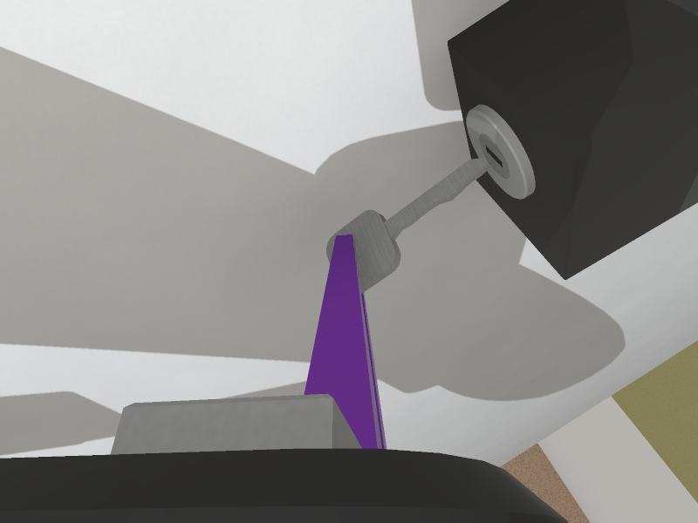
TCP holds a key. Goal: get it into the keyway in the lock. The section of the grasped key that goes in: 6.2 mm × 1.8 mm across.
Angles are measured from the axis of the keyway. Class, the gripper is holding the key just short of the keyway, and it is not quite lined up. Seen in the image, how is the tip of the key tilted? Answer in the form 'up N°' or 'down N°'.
up 4°
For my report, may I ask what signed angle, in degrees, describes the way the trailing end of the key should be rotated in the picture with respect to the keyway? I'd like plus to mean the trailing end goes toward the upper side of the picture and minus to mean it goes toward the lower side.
+4°
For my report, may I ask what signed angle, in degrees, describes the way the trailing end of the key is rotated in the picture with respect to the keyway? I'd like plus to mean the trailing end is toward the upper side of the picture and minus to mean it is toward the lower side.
-4°
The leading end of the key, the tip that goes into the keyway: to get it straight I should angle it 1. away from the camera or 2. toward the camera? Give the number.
1
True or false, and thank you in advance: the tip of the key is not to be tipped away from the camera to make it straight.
False
